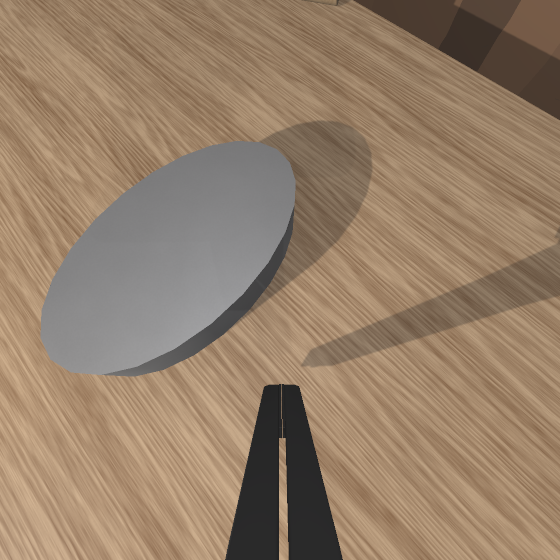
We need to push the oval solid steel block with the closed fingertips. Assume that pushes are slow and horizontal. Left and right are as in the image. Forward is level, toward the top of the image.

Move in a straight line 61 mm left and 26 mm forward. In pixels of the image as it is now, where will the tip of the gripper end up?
(156, 330)

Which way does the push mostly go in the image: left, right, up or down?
left

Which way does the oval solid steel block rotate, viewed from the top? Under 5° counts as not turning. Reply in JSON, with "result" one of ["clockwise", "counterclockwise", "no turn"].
{"result": "clockwise"}
